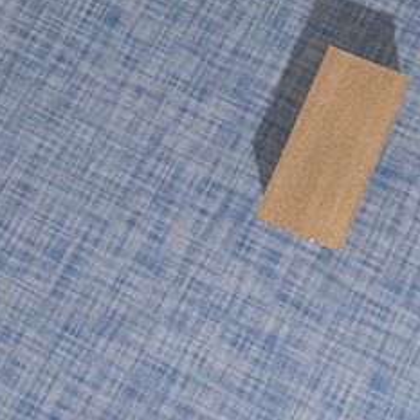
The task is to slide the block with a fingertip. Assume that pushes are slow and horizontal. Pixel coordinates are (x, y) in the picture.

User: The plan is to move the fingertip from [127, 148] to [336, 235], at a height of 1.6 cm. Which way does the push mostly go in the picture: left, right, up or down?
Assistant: right

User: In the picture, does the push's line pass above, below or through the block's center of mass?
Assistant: Below it

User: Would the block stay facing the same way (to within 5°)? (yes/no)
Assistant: no
